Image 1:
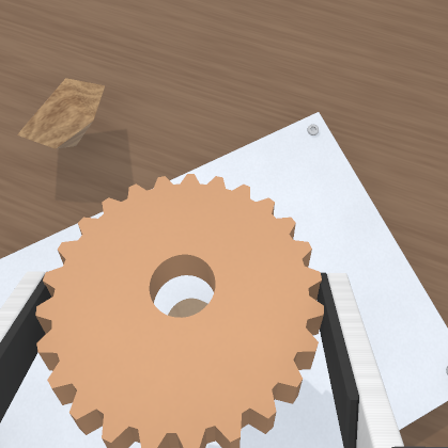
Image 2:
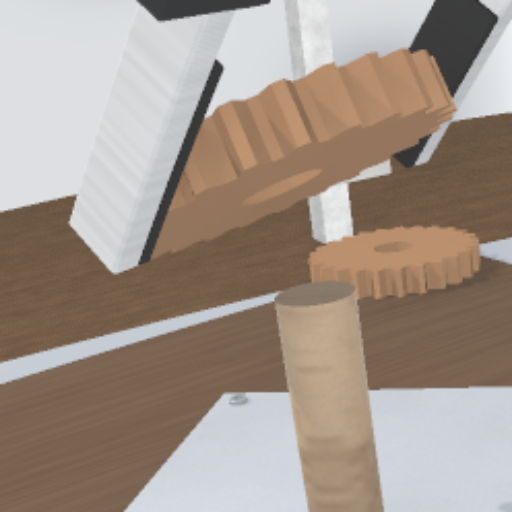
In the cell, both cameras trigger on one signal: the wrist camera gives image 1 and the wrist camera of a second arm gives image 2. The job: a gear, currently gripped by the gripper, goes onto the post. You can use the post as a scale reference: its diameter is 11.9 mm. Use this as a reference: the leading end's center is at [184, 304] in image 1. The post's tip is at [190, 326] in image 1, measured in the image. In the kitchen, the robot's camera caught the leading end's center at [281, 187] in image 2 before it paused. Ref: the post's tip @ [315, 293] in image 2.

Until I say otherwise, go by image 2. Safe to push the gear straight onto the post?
Not yet. Tilt the gear's back end 16° right and 18° towards the camera, pivoting on its leading end. Move the gear 2.8 mm right and 3.0 mm towards the camera. Then push it straight on.
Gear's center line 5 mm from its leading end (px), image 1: [183, 293]
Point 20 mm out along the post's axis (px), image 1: [180, 327]
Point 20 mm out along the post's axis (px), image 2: [297, 158]
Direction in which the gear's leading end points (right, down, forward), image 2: [0.40, 0.91, 0.10]
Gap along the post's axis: 15.6 mm
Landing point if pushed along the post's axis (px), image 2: [295, 290]
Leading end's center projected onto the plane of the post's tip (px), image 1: [192, 306]
